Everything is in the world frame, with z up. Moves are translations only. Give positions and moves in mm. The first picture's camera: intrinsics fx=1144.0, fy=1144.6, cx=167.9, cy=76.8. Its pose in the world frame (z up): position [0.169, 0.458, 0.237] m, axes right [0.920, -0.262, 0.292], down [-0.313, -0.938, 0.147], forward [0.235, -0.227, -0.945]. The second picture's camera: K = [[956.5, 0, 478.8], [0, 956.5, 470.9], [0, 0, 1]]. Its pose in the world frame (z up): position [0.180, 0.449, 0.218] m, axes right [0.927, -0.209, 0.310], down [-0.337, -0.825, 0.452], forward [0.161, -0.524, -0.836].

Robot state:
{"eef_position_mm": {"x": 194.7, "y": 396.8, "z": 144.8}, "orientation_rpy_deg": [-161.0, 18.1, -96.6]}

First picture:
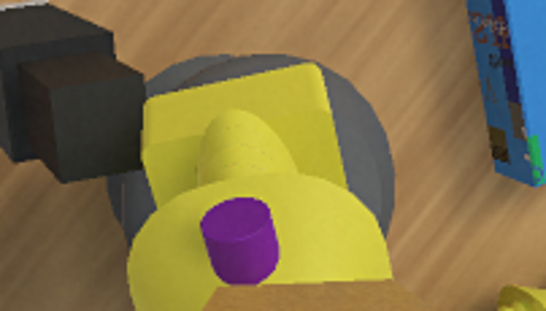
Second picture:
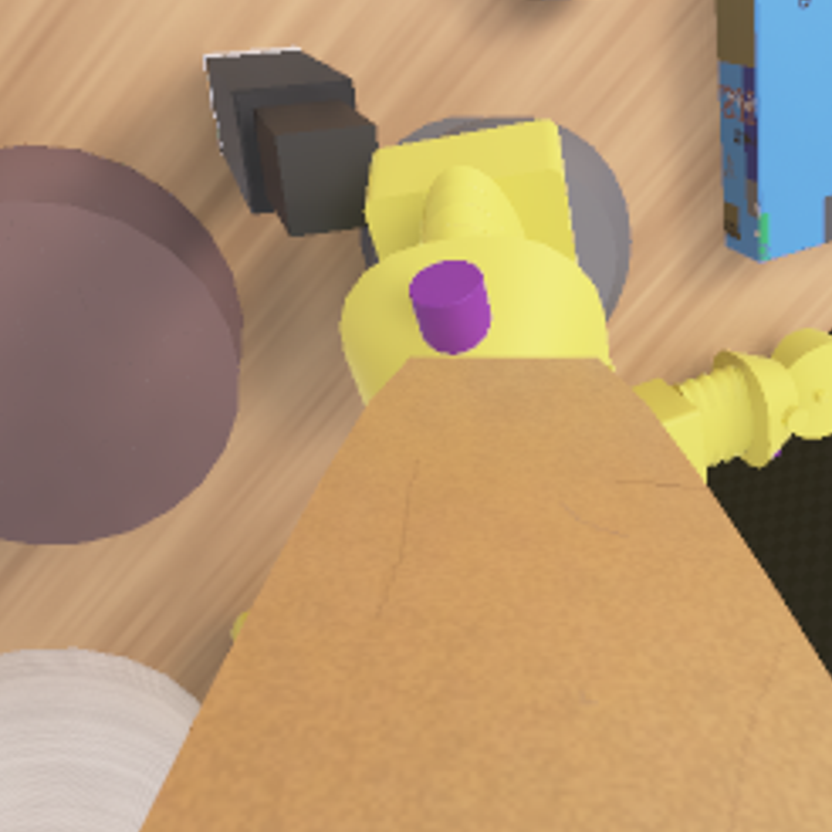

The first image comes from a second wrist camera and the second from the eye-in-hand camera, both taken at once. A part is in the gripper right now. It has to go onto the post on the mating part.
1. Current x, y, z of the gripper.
{"x": 194.7, "y": 396.8, "z": 144.8}
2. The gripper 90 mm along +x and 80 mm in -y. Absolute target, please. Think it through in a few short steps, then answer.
Now at {"x": 194.7, "y": 396.8, "z": 144.8}
Move by {"x": 90.0, "y": -80.0, "z": 0.0}
x: 194.7 + 90.0 = 284.7
y: 396.8 - 80.0 = 316.8
z: 144.8 + 0.0 = 144.8
=> {"x": 284.7, "y": 316.8, "z": 144.8}
